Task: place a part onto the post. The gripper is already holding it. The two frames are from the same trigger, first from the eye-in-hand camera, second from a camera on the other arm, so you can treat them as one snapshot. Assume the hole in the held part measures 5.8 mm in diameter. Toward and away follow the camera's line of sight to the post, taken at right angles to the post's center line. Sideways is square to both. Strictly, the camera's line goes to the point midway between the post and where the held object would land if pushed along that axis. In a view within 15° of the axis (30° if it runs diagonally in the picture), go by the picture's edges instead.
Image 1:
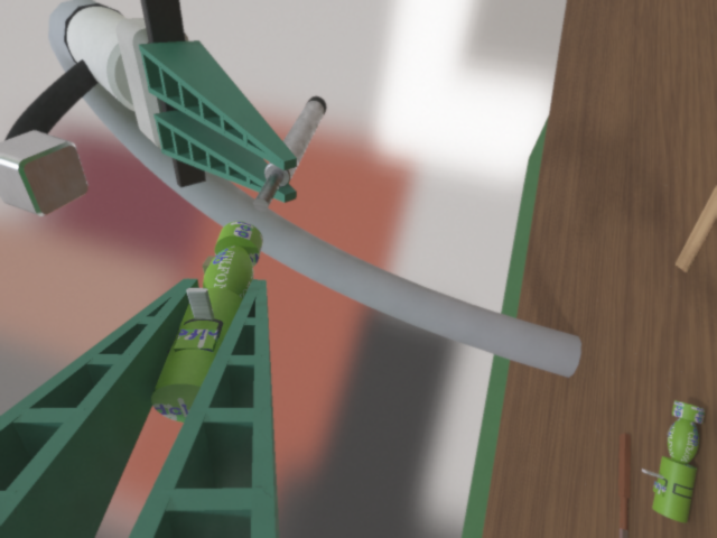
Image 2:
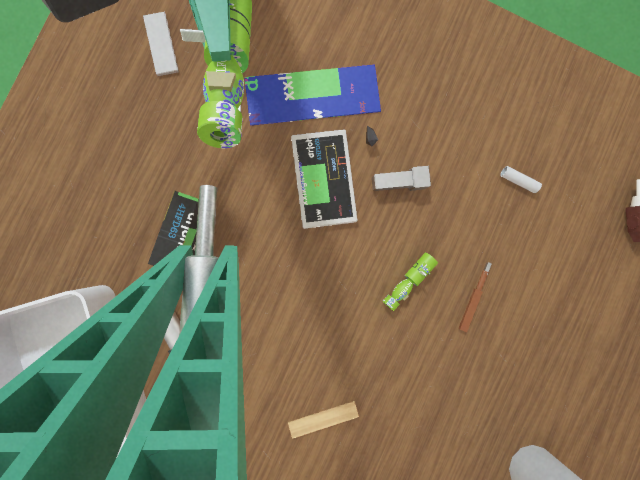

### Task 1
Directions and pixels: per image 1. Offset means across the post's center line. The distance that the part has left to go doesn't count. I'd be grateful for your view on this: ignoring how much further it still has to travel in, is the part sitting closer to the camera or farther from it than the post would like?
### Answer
farther
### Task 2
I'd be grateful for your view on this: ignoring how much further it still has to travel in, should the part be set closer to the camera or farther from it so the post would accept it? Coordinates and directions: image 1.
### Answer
closer
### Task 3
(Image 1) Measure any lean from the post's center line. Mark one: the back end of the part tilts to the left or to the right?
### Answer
right
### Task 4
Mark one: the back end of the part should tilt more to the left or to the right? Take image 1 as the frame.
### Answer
left
